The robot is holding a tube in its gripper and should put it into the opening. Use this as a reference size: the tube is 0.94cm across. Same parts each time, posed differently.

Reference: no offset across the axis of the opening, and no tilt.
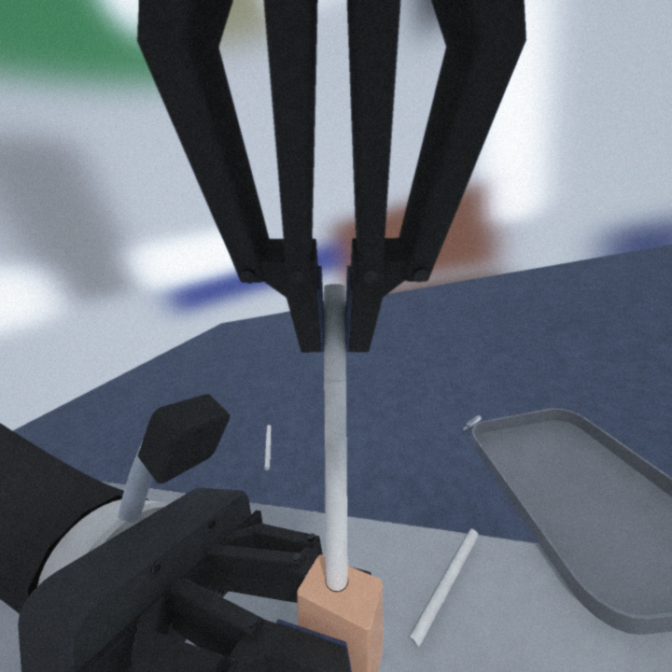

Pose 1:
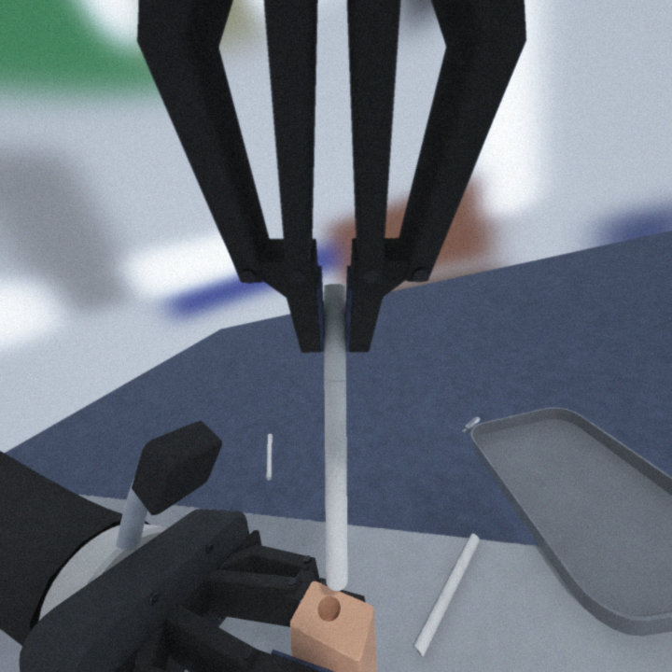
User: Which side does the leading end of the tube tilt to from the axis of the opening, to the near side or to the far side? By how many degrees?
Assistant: 0°

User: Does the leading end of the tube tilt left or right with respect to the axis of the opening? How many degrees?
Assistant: 2° left
